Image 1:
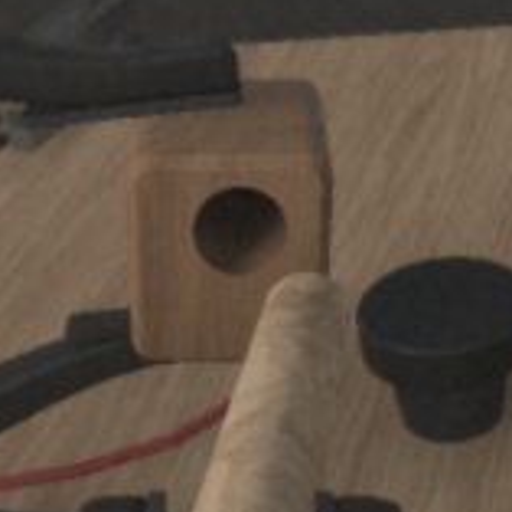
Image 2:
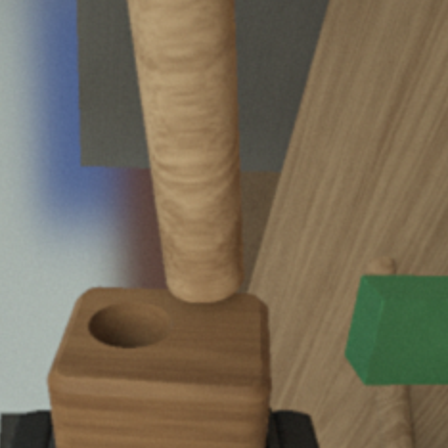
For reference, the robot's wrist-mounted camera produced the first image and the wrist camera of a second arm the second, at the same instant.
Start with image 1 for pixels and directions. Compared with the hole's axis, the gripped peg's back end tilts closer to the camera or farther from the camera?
Closer
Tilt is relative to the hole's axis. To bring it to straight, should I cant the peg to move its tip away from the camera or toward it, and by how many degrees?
Tip toward the camera, 6°
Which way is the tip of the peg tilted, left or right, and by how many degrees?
Right, 8 degrees
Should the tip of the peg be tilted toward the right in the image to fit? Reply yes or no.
no
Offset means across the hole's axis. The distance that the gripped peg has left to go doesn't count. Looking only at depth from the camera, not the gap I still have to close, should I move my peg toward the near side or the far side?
Toward the near side.
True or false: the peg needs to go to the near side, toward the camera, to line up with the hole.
True
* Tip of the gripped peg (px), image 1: (307, 314)
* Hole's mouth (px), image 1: (240, 232)
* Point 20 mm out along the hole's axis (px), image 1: (239, 301)
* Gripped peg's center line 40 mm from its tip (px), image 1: (271, 455)
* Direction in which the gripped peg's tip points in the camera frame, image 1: [0.17, -0.50, 0.85]
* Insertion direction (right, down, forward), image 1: [0.02, -0.59, 0.81]
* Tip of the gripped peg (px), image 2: (205, 278)
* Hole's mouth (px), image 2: (130, 324)
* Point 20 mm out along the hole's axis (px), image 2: (125, 196)
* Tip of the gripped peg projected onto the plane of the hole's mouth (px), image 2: (204, 295)
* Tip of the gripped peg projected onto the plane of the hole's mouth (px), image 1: (306, 303)
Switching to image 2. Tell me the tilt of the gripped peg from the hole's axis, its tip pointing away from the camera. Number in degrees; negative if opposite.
8
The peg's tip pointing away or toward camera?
away
